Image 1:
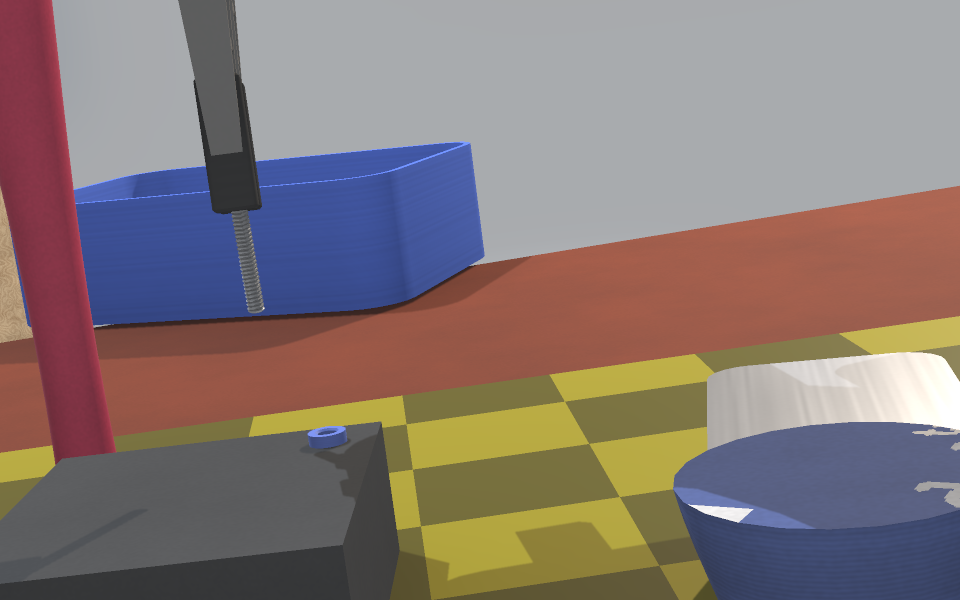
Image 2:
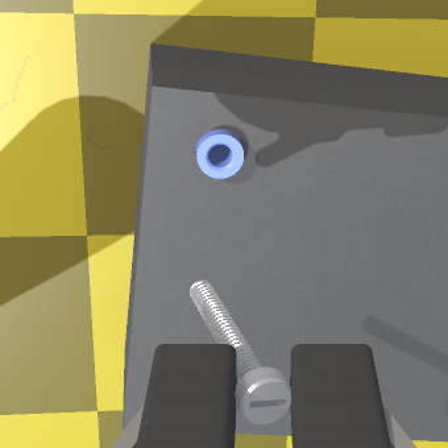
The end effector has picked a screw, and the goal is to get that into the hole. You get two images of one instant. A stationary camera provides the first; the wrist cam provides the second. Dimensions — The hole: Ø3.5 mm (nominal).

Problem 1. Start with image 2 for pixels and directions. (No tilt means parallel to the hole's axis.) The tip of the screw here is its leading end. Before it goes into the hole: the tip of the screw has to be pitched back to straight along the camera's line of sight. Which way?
Away from the lens
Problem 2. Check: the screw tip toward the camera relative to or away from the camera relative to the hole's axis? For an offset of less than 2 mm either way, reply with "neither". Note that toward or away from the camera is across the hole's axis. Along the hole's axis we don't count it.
Away
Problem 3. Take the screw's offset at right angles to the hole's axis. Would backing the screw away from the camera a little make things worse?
Yes
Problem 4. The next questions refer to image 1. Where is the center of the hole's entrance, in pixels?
[326, 431]
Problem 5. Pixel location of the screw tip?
[256, 310]
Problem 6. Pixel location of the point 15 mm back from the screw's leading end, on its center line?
[242, 229]
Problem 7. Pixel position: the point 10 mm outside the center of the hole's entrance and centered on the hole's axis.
[318, 375]
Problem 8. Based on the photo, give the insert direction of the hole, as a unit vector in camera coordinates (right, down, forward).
[0.12, 0.98, 0.18]
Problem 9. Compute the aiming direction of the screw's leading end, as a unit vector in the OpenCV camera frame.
[0.10, 0.92, 0.39]
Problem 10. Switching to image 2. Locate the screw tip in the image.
[200, 290]
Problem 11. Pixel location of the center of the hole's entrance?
[220, 156]
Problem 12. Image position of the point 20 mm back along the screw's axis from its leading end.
[253, 378]
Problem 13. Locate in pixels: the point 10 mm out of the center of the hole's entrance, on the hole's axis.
[226, 183]
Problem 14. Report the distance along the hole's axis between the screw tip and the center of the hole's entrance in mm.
22.1 mm
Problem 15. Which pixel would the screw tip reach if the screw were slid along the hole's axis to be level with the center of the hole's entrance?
[191, 216]
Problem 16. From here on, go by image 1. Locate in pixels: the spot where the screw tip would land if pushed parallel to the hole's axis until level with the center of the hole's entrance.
[275, 432]
